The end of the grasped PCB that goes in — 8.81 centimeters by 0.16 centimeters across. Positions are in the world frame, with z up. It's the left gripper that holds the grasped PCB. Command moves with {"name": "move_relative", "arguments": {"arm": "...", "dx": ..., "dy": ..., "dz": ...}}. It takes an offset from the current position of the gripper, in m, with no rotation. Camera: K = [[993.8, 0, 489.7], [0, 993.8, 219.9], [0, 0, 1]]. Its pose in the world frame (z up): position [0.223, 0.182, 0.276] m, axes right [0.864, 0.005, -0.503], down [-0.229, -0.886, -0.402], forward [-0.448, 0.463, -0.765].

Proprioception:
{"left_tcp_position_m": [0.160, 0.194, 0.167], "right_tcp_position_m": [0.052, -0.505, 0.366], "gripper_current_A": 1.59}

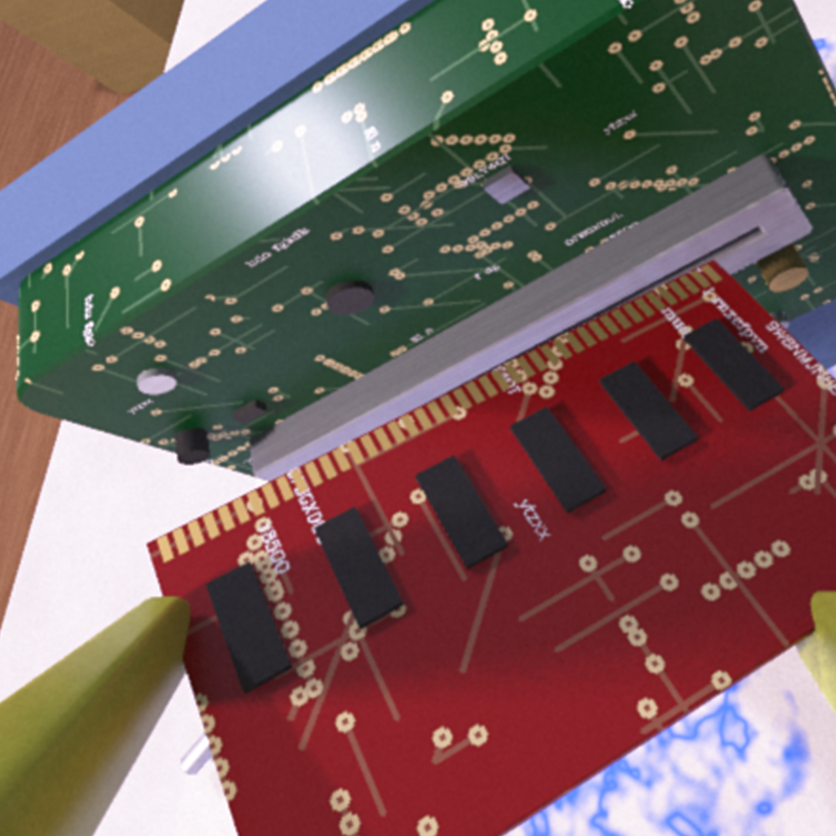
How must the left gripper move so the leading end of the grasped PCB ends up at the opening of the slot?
{"name": "move_relative", "arguments": {"arm": "left", "dx": -0.004, "dy": 0.013, "dz": -0.025}}

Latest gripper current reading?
1.59 A
